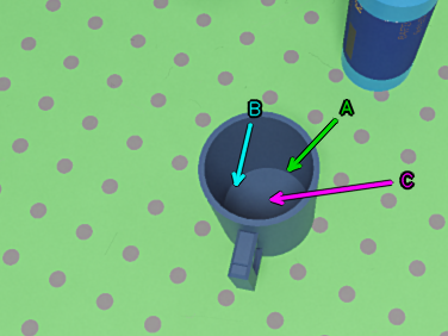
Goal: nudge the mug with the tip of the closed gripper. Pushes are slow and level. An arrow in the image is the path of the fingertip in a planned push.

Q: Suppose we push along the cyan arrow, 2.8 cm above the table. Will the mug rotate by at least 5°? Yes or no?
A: Yes
